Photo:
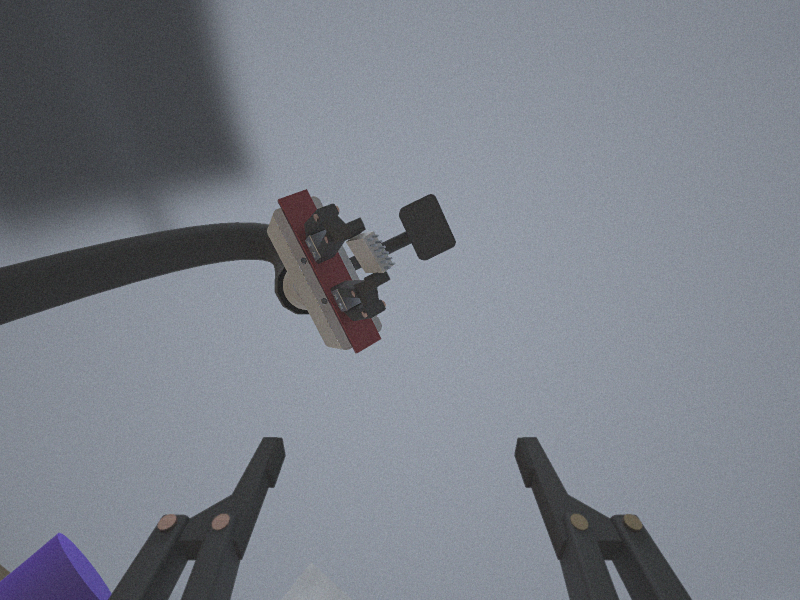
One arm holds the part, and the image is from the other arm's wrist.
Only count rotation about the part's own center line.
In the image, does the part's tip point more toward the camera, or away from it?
toward
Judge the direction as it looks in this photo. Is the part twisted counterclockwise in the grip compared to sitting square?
yes
